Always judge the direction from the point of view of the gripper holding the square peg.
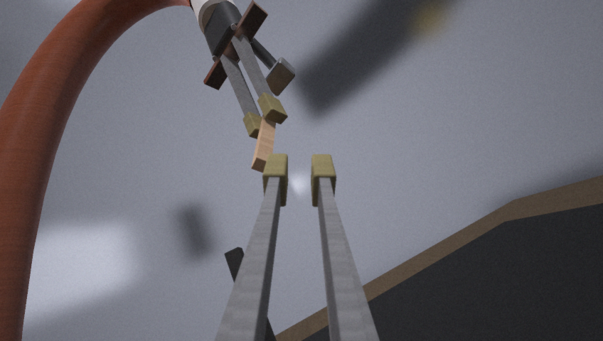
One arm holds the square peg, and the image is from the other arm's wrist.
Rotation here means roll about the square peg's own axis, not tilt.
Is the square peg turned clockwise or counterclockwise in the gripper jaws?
clockwise
